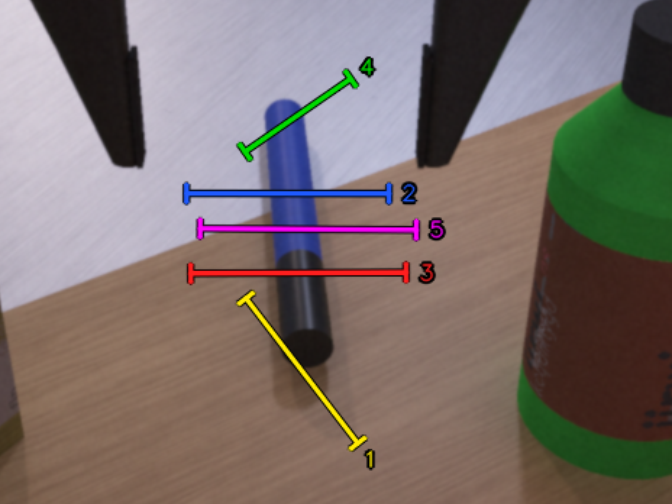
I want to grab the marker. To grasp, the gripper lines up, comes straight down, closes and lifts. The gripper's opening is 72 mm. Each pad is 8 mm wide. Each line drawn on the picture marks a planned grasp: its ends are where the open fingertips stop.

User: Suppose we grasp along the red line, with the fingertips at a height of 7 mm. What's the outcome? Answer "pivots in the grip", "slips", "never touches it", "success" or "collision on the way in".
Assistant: success
